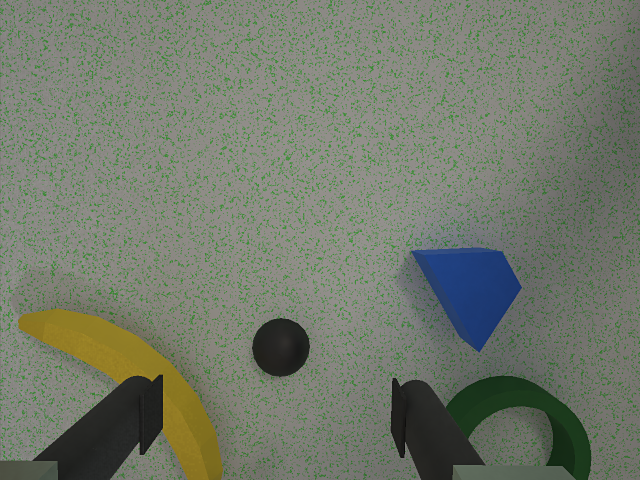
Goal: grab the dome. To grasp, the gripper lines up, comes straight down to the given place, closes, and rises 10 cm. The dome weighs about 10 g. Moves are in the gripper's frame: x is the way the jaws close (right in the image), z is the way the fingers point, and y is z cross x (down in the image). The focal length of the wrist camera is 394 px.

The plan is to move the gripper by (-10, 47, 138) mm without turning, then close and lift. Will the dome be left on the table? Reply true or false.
true
